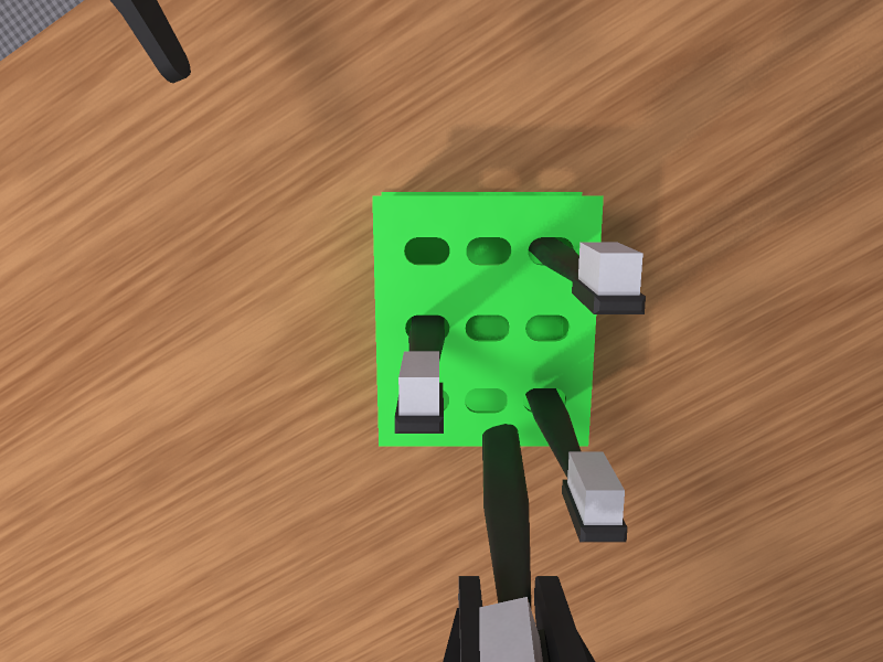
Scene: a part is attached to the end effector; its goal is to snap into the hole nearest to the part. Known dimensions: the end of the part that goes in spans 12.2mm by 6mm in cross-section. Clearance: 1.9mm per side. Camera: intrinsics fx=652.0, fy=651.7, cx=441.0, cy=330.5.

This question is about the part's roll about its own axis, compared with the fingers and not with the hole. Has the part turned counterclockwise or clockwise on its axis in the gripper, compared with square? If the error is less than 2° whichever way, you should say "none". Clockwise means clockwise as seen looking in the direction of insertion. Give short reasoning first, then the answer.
Across its leading end, its midline runs from [489, 432] to [510, 427]
Square in the fingers, that would run from [488, 429] to [510, 430]
So it's rolled about 17° counterclockwise
So: Counterclockwise
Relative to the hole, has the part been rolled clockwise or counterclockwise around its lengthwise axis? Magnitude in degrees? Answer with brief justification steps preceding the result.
Across its leading end, its midline runs from [489, 432] to [510, 427]
Matched to the hole, that would run from [488, 429] to [510, 430]
So it's rolled about 17° counterclockwise
So: 17° counterclockwise
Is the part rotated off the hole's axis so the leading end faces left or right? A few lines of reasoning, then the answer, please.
Leading end at [499, 430]
50 mm back along its center line: [506, 505]
If it were straight, that would be at [516, 504]
The difference has a component of 9.8 px left
At about 3.77 px/mm, that's 9.8 / 3.77 = 2.6 mm
Its tail end leans asin(2.6 / 50) = 3° that way, so its leading end points right
So: Right
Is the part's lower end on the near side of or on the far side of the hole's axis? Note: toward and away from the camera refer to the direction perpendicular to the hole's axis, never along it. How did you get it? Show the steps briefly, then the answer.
Leading end at [499, 430], hole at [486, 400]
Gap along the axis ≈ 20.9 mm
Pushed straight in, it lands at [494, 407]
Its miss has a component of 8.7 px to the far side
Scale that way ≈ 2.54 px/mm
Offset = 8.7 / 2.54 = 3.4 mm
So: Far side
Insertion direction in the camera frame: [0.00, -0.25, 0.97]
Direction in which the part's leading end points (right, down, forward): [0.05, -0.25, 0.97]
